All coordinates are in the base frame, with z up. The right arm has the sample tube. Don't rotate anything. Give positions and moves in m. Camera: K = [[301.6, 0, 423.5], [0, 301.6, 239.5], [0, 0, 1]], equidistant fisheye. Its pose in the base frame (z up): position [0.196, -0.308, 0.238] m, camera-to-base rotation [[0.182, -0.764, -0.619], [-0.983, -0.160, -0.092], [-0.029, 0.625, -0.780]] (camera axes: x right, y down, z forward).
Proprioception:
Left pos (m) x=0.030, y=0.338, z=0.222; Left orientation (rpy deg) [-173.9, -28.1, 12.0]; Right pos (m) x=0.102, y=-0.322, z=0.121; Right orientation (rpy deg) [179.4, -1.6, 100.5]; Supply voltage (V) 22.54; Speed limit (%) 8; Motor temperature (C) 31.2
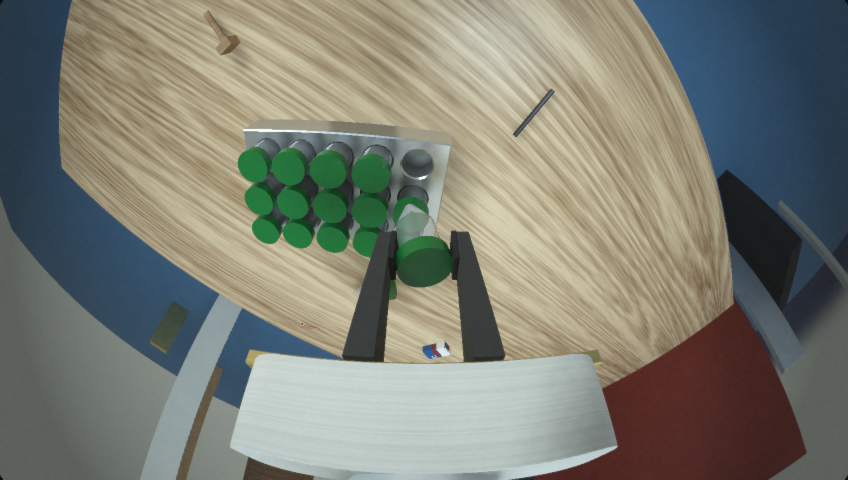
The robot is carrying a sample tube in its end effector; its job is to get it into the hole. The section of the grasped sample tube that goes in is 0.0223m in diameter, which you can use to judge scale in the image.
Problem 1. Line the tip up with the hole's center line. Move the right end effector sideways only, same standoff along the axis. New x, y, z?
x=0.102, y=-0.323, z=0.121
